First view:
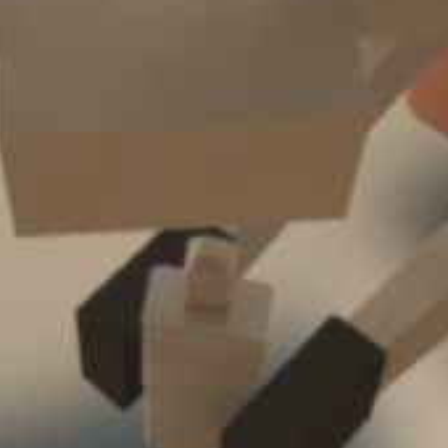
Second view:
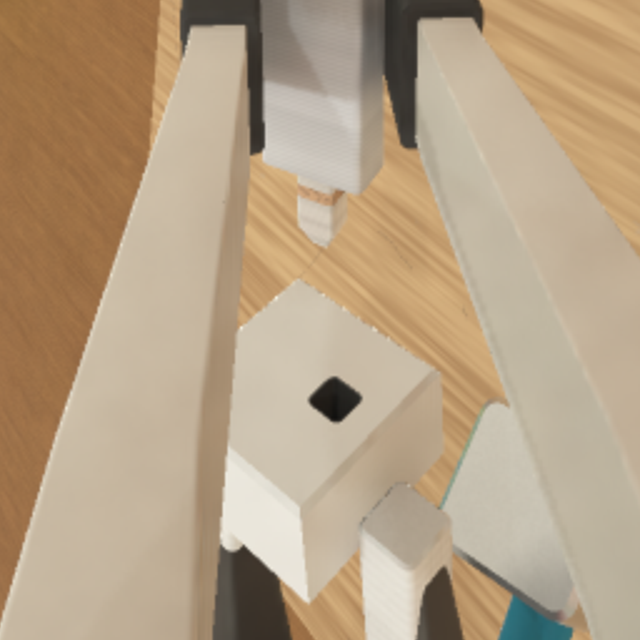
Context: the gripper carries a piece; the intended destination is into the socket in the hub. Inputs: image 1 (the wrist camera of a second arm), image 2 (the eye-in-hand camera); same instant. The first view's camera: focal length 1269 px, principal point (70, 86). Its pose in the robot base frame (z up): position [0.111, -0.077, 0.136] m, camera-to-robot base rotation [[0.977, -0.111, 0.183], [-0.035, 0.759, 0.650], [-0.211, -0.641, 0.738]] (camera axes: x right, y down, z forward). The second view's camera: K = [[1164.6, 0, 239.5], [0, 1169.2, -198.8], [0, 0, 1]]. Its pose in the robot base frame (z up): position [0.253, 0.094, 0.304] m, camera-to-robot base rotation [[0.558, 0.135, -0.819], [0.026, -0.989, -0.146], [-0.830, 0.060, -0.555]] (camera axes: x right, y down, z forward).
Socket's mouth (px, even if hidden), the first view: (231, 95)
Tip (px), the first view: (211, 246)
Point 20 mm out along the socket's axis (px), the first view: (221, 209)
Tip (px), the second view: (323, 239)
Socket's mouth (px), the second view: (335, 399)
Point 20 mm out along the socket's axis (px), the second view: (326, 283)
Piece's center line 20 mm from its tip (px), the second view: (322, 101)
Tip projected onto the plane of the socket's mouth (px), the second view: (334, 391)
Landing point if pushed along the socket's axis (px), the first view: (222, 103)
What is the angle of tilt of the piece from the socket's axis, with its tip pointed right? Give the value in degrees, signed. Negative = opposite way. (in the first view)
-1
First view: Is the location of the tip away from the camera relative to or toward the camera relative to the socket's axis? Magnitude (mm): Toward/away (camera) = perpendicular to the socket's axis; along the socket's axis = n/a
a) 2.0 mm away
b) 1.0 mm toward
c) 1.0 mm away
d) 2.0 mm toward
b
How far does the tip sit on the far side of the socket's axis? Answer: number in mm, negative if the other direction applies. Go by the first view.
-1.0
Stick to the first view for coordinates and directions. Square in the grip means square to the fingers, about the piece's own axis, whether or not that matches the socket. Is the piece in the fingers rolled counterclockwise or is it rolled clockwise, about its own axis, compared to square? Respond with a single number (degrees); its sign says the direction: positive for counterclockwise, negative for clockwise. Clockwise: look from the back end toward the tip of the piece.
-32
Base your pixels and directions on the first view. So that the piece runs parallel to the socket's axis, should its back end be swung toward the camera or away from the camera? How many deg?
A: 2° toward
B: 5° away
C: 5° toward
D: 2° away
B
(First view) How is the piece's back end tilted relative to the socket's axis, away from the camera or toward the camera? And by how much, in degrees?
5° toward
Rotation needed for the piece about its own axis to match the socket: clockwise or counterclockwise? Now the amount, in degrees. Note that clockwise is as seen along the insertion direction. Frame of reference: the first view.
14° clockwise
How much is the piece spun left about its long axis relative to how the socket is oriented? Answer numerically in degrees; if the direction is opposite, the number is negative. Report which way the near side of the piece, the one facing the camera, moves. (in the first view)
14
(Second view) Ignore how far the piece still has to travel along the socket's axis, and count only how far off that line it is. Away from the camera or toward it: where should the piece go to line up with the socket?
Toward it
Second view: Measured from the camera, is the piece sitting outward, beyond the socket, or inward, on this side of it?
Outward
